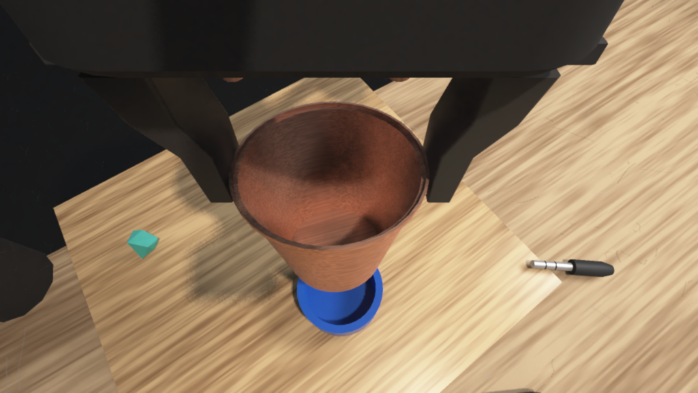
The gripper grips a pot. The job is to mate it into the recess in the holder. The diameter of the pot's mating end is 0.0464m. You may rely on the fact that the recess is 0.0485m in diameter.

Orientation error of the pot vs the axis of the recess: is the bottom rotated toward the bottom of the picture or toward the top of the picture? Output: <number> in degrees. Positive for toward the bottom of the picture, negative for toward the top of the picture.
+12
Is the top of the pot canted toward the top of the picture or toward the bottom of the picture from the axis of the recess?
Up
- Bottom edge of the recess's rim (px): (339, 325)
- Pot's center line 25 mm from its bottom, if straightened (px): (332, 229)
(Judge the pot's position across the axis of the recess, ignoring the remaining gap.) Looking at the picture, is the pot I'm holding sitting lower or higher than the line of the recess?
higher
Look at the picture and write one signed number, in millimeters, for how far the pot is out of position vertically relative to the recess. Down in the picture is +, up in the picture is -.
-5.9 mm
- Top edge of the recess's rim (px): (340, 252)
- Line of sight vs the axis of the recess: 11°
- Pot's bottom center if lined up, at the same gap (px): (334, 258)
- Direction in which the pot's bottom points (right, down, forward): [0.00, 0.61, 0.79]
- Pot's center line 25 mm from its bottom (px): (333, 218)
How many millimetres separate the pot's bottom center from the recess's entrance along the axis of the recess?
Hard to tell when looking along the axis: about 50 to 74 mm. A look from the side would settle it.
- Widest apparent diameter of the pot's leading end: 93 px
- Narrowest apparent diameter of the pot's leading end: 82 px
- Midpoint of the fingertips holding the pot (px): (330, 179)
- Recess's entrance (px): (340, 286)
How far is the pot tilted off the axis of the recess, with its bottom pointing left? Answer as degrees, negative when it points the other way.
+1
